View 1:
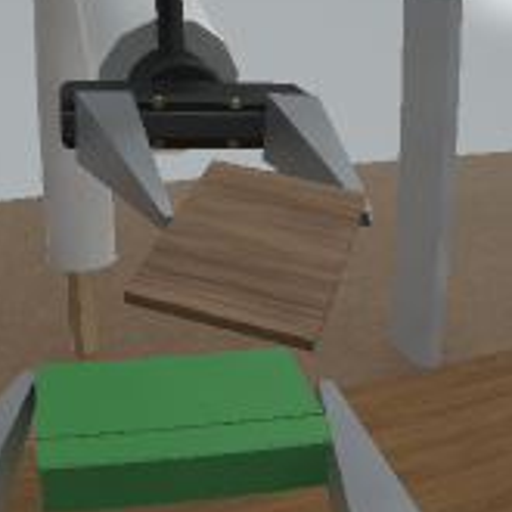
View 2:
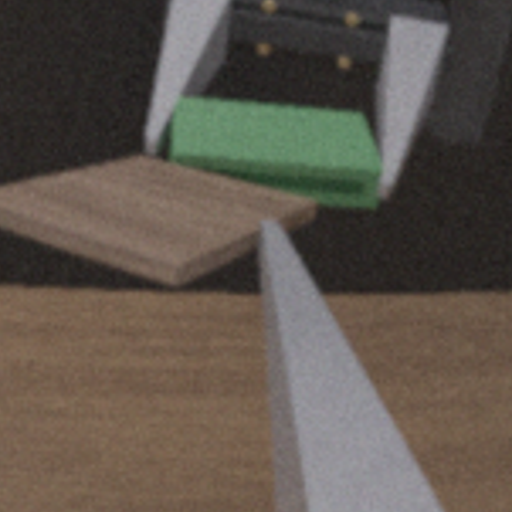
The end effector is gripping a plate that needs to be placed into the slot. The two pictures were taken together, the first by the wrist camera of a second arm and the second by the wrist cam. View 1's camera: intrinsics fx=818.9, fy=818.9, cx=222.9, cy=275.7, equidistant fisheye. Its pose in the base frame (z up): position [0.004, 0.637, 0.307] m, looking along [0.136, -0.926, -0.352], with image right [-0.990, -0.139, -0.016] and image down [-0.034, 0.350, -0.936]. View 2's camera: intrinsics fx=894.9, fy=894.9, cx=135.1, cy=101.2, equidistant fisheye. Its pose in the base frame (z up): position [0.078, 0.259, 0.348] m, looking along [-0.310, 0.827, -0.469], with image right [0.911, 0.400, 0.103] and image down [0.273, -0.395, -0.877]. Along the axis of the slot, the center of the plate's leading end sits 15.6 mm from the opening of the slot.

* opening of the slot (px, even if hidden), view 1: (162, 378)
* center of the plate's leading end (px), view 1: (216, 321)
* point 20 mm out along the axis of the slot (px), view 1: (151, 338)
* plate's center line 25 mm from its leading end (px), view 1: (245, 264)
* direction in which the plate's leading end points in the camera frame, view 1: [-0.32, 0.59, -0.74]
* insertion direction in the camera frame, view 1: [0.21, 0.41, -0.89]
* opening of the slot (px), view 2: (277, 181)
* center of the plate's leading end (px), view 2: (224, 185)
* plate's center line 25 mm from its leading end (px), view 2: (177, 200)
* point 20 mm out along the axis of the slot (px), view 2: (283, 218)
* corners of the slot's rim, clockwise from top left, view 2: (185, 166), (368, 182), (365, 195), (183, 180)
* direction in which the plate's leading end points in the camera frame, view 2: [0.52, -0.06, 0.85]
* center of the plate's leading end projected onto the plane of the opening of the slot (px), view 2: (222, 157)
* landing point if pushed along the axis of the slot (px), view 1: (229, 351)
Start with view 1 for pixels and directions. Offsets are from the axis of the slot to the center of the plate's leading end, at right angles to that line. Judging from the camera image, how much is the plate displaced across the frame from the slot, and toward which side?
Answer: 17 mm toward the right
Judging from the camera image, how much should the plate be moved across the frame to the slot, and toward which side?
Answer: 17 mm toward the left
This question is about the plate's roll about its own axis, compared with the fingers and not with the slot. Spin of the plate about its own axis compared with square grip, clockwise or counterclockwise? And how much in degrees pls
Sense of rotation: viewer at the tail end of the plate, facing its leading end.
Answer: 5 degrees clockwise
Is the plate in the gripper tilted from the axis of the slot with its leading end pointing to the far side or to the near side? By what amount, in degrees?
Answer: 6 degrees to the far side
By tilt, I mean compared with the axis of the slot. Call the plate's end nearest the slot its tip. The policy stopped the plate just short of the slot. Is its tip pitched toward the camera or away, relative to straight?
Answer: Its tip is pitched away from the camera.
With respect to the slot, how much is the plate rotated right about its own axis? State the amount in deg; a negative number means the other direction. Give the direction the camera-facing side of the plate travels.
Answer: +2
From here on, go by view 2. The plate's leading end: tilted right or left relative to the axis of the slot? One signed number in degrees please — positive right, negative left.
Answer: +25
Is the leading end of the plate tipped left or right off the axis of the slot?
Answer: right
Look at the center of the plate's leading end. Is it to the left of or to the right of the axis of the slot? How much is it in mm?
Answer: 14 mm left
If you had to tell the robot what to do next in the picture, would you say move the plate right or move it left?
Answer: I'd say move it right.
